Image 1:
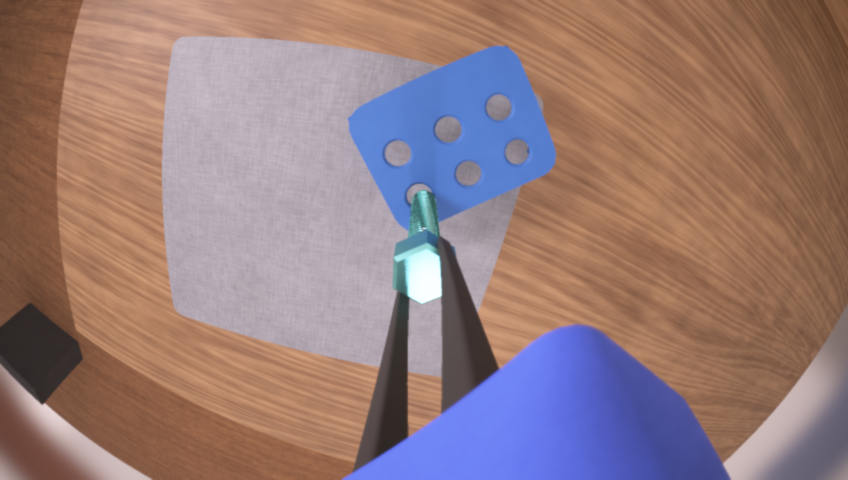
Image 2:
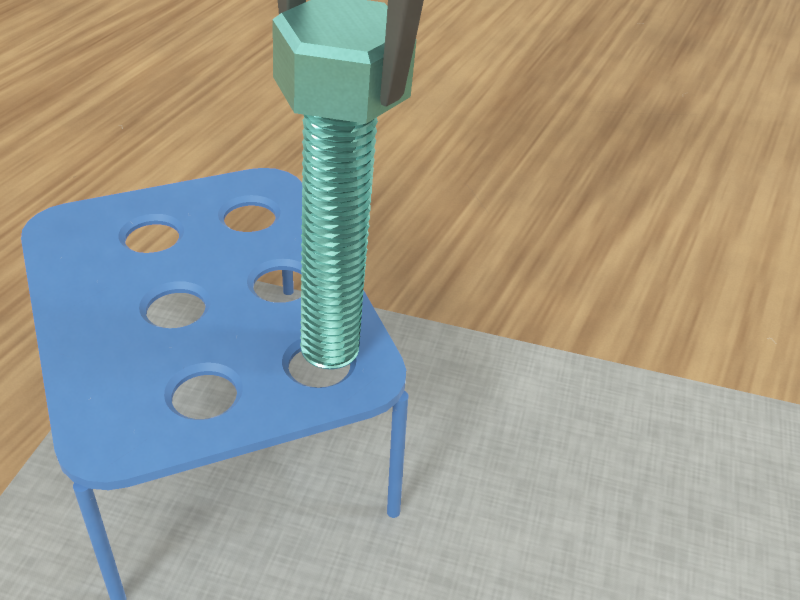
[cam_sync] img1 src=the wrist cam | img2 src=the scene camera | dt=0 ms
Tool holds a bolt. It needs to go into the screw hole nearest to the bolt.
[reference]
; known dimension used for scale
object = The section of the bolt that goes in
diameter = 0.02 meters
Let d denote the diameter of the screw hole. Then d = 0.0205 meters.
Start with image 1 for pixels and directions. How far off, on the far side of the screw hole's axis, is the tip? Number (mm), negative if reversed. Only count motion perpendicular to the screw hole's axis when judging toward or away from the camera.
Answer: 3.3
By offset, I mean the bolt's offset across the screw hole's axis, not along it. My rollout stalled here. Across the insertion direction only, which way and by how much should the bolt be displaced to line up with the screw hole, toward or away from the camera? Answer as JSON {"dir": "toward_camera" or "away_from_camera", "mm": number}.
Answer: {"dir": "toward_camera", "mm": 3.3}
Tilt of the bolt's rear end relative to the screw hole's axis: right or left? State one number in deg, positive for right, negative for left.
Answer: -1
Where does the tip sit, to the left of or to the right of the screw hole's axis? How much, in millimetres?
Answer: Right, 3.3 mm
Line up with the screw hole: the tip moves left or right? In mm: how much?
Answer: Left, 3.3 mm
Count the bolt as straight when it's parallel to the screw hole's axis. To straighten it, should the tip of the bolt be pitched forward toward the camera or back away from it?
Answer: The tip should be pitched back away from the camera.
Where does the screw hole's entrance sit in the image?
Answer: [419, 196]
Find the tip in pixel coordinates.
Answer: [423, 201]
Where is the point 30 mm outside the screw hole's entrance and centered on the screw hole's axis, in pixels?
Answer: [419, 208]
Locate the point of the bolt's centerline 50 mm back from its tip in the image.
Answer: [424, 225]
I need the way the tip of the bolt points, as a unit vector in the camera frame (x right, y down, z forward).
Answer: [0.00, -0.43, 0.90]
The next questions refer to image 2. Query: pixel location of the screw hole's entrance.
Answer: [319, 360]
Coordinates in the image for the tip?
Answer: [329, 349]
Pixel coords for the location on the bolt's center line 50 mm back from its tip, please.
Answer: [335, 231]
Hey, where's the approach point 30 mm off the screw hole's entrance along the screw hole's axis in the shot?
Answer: [317, 292]
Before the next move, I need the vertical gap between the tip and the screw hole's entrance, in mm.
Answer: 2.2 mm
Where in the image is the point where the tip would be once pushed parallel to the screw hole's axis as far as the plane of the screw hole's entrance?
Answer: [329, 353]
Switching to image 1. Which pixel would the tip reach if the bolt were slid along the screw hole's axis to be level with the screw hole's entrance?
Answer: [423, 200]
